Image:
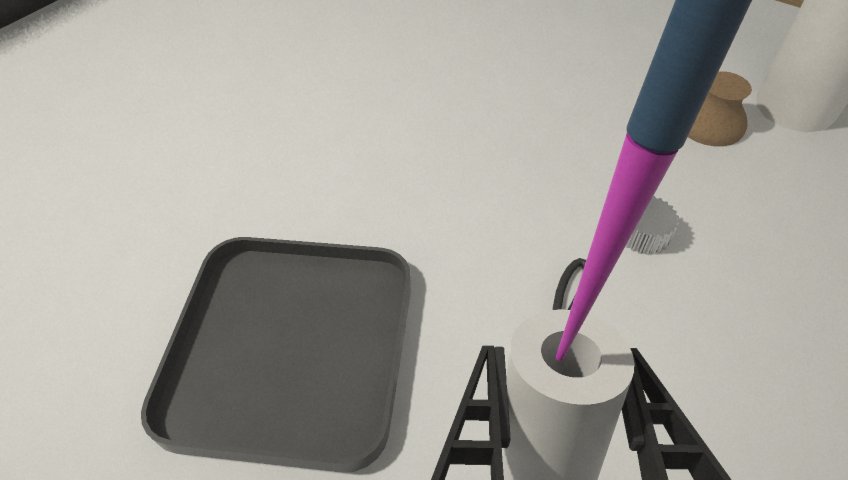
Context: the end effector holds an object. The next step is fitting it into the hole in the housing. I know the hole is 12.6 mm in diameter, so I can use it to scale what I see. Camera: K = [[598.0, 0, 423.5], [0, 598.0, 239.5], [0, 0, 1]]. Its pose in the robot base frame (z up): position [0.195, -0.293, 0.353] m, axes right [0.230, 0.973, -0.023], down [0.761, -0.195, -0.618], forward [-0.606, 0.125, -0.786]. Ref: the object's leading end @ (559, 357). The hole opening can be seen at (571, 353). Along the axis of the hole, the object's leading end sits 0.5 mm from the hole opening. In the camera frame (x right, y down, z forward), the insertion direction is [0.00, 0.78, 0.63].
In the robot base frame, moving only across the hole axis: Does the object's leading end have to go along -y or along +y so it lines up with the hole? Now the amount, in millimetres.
3.1 mm +y

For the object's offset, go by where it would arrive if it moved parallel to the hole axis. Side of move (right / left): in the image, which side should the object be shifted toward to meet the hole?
Right

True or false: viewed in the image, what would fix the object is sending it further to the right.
True

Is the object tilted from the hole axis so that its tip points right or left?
left

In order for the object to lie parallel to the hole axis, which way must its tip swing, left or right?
right

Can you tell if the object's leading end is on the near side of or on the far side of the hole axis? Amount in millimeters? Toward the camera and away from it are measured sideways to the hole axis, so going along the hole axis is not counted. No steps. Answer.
2.5 mm to the near side

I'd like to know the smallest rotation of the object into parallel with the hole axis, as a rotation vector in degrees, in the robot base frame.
[5, -5, 1]

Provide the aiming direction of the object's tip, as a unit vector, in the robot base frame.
[0.13, -0.16, -0.98]

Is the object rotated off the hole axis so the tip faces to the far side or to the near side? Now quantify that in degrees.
1° to the far side

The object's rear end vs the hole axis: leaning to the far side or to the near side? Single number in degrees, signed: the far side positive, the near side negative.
-1

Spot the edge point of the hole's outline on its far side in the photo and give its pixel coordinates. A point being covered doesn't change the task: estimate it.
(575, 332)

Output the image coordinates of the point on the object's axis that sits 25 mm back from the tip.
(595, 273)

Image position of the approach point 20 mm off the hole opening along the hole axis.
(587, 283)

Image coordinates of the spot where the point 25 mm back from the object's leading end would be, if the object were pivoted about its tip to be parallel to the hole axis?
(578, 267)

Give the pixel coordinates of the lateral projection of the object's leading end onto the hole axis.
(571, 351)

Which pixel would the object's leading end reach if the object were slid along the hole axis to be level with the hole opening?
(559, 359)
